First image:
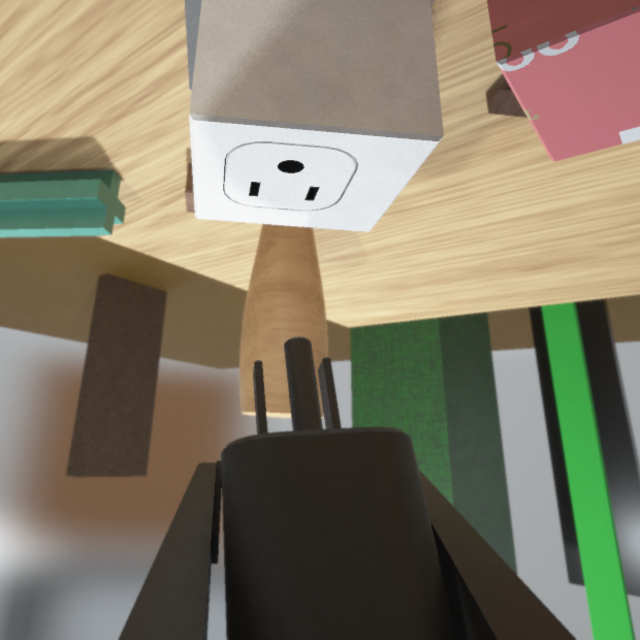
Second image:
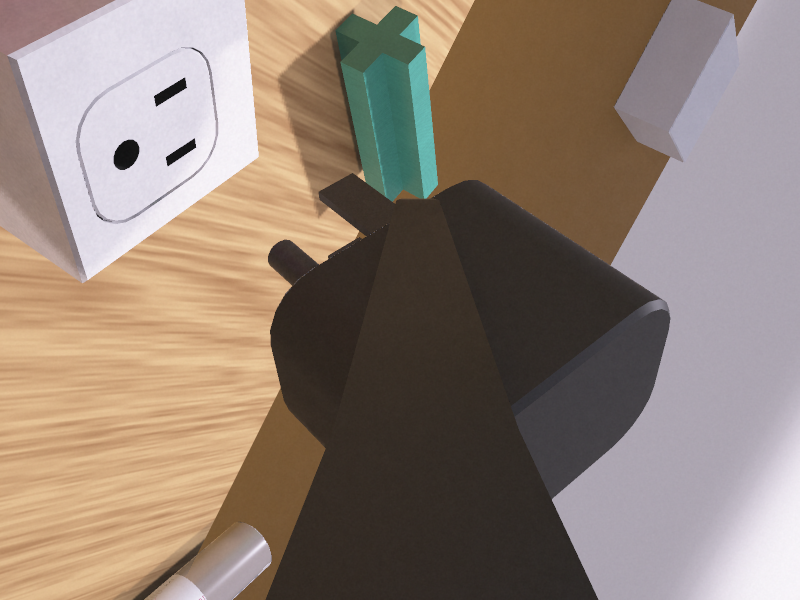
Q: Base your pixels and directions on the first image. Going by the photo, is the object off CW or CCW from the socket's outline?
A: It's off 2° CCW.
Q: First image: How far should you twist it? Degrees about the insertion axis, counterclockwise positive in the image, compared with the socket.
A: -2
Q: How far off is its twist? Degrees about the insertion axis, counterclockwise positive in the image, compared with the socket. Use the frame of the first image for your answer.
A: +2
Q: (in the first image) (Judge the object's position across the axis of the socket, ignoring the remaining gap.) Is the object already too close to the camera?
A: Yes
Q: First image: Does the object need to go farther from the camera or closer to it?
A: Farther from the camera, by 1.8 mm.
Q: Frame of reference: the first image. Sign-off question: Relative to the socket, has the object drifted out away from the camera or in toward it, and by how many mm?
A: In toward the camera, 1.8 mm
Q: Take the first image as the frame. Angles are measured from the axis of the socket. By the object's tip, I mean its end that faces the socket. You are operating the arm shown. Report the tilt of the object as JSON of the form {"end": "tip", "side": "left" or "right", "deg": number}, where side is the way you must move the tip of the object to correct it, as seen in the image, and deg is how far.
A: {"end": "tip", "side": "right", "deg": 7}
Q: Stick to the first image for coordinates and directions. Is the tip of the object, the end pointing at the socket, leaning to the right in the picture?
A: No
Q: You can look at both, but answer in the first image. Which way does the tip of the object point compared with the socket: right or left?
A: Left
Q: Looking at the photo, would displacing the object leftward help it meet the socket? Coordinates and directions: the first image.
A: Yes
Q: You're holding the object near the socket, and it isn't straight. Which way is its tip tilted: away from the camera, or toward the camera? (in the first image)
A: away
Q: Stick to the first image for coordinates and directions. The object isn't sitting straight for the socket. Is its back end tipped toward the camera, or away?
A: Toward
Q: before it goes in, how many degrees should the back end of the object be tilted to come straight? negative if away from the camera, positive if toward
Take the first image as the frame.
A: -12°
